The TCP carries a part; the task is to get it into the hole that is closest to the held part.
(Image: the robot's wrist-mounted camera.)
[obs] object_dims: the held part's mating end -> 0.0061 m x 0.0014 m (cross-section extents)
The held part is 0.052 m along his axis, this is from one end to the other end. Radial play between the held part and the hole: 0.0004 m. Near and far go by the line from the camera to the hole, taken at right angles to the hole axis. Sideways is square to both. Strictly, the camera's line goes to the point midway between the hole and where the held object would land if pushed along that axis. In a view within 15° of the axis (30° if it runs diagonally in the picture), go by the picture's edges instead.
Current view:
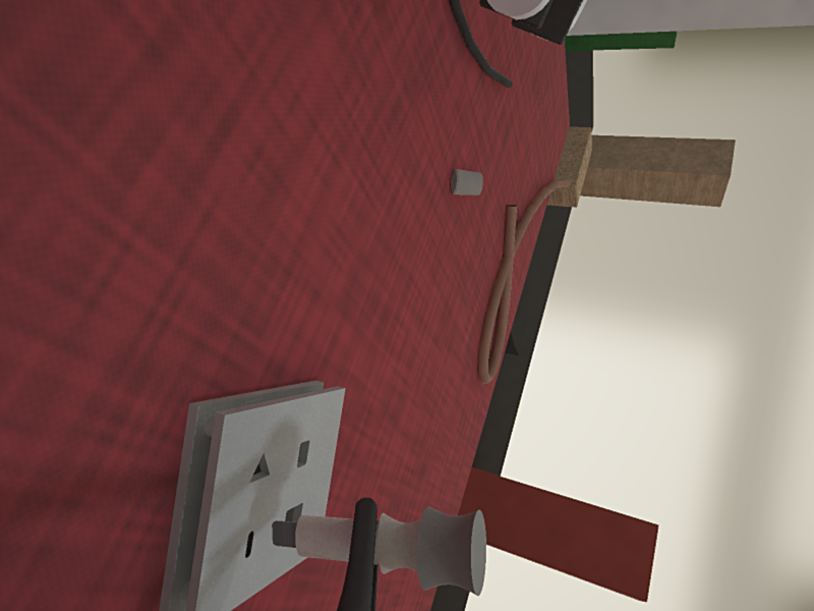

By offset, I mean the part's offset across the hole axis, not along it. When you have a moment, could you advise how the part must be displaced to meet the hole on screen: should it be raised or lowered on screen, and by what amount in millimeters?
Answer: Lowered, 4.5 mm

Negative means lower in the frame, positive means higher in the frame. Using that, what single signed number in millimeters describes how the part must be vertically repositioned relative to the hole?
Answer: -4.5 mm

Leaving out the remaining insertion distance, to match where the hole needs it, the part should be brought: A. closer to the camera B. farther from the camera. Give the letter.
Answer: B

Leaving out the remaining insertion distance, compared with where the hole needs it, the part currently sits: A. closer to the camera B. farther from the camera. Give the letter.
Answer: A

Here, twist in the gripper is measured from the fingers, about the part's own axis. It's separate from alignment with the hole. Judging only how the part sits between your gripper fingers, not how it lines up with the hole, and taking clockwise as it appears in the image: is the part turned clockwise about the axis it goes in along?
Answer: Yes

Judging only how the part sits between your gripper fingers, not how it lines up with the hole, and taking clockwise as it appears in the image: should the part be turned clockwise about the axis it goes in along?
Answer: No

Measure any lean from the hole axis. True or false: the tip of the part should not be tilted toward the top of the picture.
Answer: False

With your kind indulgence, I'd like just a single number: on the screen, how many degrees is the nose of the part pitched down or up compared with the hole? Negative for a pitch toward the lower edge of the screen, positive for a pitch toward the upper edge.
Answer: -14°
